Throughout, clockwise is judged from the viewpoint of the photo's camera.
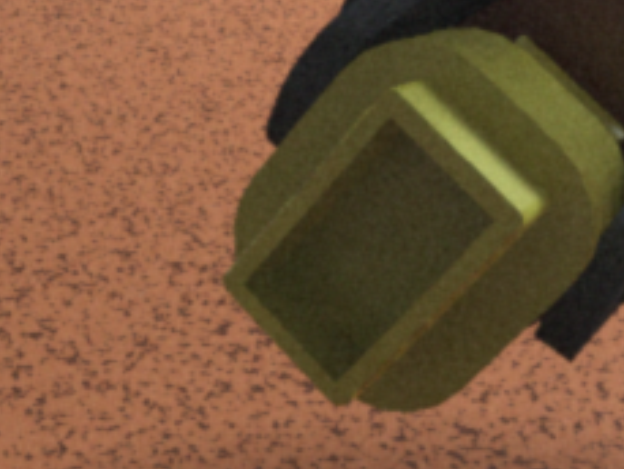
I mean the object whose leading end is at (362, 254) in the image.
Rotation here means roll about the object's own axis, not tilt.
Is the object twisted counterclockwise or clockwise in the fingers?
clockwise
